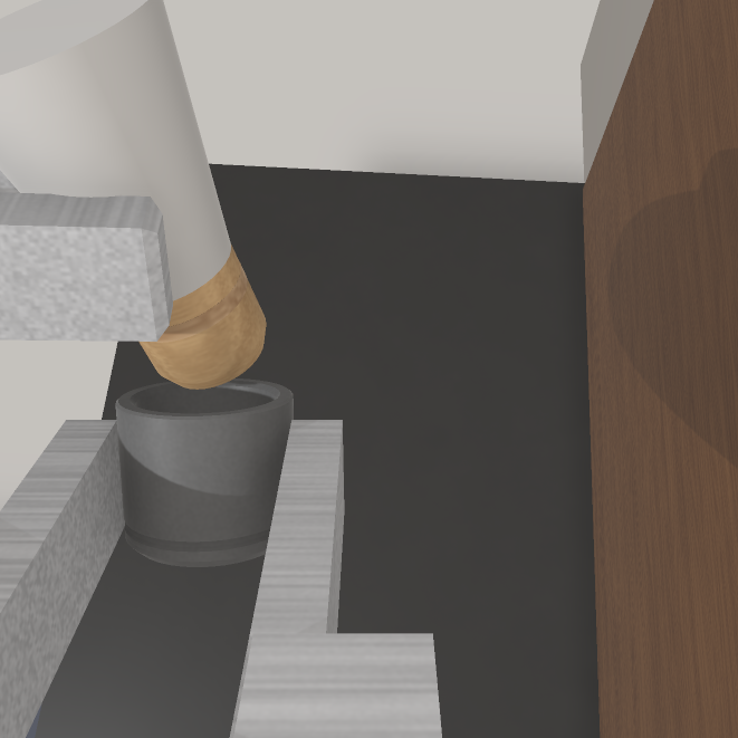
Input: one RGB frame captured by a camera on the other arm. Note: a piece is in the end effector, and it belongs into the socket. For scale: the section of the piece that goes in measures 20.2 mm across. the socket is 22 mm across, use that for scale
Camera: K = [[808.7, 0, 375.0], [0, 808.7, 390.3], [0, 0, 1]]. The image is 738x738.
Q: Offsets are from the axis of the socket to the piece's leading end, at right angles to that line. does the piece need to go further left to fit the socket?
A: yes
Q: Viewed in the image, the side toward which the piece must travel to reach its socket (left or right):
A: Left
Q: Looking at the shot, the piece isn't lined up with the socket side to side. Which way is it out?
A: Right
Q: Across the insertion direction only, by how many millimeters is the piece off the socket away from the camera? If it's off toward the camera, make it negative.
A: +9.9 mm
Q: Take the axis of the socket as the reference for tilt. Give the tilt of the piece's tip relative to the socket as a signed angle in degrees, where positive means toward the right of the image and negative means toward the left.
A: +21°
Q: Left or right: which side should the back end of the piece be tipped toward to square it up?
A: Right
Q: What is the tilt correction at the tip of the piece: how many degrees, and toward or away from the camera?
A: 27° toward the camera
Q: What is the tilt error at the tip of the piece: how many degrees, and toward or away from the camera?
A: 27° away from the camera
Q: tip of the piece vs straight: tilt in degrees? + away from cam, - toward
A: +27°
